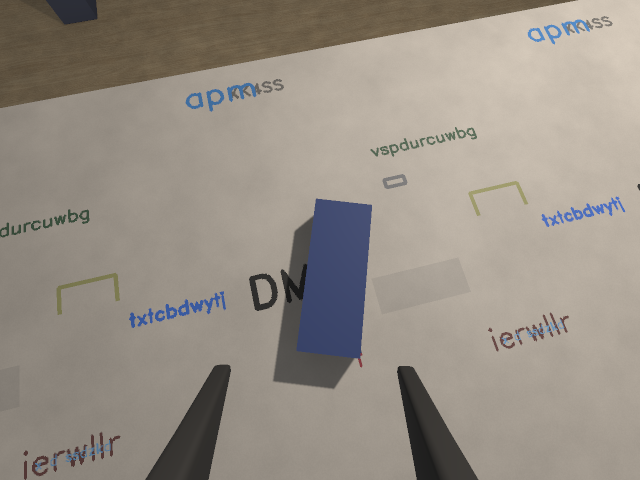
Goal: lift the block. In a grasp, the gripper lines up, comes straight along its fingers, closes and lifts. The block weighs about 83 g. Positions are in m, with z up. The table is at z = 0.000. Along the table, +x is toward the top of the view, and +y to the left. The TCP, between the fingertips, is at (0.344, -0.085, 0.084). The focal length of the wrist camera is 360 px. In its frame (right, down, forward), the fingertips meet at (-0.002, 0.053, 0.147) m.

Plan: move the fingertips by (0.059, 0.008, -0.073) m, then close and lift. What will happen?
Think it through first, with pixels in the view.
Open fingertips: (249, 266) and (354, 267)
Their height above the table: 0.011 m
Way in: a finger hits the block at (359, 292).
Answer: A finger hits the block on the way in.

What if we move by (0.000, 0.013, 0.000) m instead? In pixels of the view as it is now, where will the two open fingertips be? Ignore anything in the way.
(197, 368) and (364, 369)

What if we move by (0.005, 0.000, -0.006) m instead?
(234, 355) and (393, 356)

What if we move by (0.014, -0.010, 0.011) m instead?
(252, 331) and (426, 332)

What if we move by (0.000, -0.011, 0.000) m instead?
(256, 368) and (423, 369)

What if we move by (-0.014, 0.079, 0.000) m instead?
(24, 407) and (199, 408)

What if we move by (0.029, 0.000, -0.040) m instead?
(250, 307) and (377, 308)

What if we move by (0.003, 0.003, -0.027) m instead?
(237, 359) and (378, 360)

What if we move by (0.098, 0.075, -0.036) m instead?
(126, 187) and (244, 188)
